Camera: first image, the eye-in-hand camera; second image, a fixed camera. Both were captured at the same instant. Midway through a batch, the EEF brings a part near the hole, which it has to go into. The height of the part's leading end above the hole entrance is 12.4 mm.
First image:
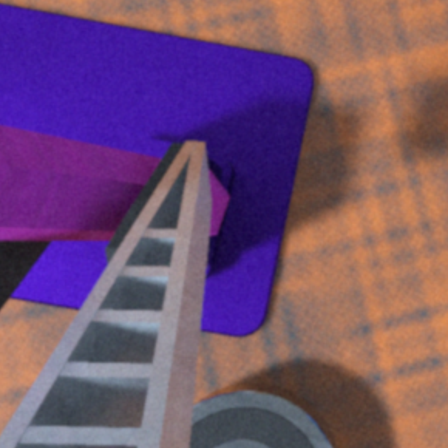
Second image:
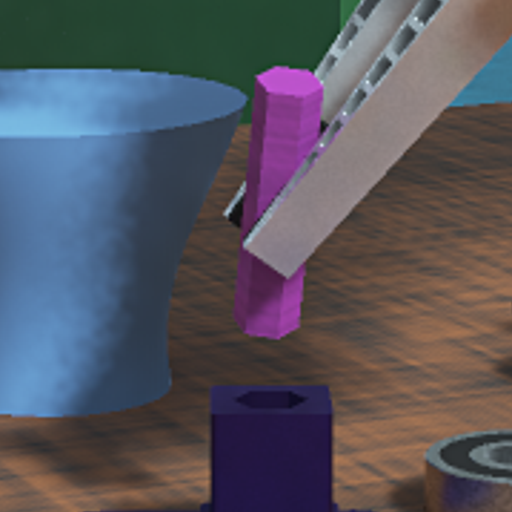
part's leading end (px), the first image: [194, 204]
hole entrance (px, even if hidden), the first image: [129, 199]
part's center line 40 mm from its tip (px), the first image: [36, 188]
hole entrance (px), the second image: [270, 399]
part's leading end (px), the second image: [265, 322]
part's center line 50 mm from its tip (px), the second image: [287, 103]
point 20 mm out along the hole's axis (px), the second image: [270, 302]
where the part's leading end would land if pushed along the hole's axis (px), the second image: [265, 380]
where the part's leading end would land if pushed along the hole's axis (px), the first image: [207, 210]
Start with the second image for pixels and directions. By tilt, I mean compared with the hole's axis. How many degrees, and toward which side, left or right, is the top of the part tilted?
5 degrees, right
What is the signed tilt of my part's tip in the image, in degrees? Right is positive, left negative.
-5°
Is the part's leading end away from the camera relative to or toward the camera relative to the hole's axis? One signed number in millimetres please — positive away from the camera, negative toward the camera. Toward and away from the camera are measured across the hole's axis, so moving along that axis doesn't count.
14.9
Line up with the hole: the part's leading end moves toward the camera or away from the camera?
toward
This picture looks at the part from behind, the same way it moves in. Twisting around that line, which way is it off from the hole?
Clockwise.
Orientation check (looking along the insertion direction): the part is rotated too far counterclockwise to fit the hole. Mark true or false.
False
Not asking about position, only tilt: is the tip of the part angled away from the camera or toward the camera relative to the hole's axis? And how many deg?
away, 16 degrees
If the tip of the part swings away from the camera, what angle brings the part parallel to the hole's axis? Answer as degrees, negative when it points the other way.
-16
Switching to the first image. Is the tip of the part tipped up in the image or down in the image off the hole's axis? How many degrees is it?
up, 2 degrees
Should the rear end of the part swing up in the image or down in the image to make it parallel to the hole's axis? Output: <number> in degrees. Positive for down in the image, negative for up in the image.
-2
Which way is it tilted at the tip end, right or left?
right
